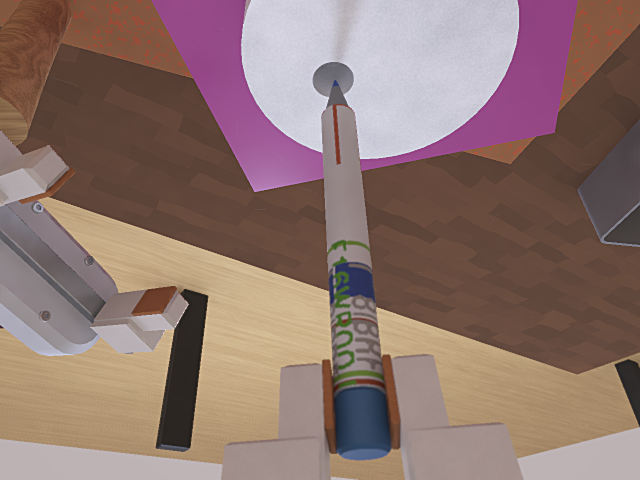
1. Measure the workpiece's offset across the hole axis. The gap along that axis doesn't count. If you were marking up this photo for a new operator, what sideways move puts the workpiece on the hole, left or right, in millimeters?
Left, 1 mm
